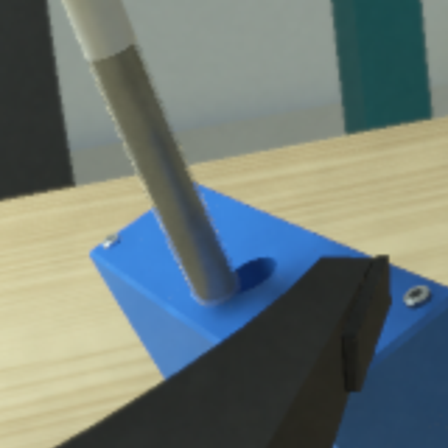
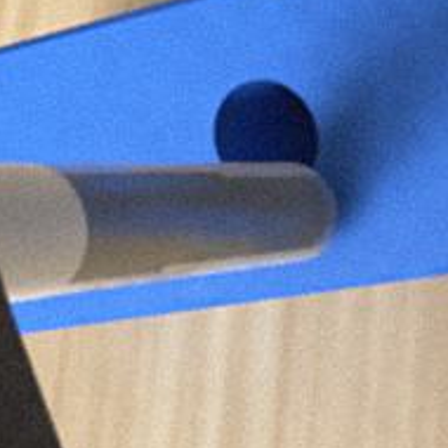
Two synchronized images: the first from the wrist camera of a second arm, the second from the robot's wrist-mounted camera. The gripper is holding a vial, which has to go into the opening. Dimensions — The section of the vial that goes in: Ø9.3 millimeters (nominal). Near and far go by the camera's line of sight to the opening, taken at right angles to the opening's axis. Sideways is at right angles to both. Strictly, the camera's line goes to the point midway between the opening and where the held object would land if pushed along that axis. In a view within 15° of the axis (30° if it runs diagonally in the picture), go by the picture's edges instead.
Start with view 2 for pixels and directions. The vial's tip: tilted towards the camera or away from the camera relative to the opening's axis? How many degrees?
away, 4 degrees
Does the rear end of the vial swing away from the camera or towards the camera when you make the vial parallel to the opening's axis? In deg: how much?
away, 4 degrees
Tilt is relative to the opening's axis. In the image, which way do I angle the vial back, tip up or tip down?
Tip up
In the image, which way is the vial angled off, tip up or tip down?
Tip down
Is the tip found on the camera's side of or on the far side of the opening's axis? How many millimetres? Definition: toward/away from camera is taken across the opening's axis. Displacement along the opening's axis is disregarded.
camera's side, 2.3 mm
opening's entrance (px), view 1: (249, 274)
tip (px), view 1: (218, 292)
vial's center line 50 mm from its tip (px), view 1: (113, 52)
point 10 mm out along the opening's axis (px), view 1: (226, 232)
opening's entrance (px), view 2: (264, 136)
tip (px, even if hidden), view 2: (294, 211)
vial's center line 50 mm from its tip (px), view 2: (35, 229)
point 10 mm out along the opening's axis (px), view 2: (218, 142)
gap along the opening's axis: 1.8 mm
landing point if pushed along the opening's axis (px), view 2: (302, 209)
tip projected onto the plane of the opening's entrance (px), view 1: (223, 300)
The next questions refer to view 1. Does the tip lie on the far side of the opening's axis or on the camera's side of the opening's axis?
camera's side
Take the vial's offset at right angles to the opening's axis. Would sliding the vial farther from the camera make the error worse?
No
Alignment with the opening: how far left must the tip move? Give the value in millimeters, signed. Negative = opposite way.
-6.8
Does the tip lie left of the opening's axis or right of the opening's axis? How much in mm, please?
left, 6.8 mm
